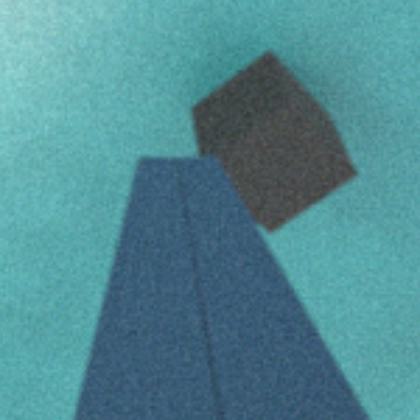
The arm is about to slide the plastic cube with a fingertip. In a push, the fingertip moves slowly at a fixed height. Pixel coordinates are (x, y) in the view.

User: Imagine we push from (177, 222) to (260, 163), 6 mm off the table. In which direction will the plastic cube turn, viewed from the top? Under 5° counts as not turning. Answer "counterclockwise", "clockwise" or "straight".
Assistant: counterclockwise
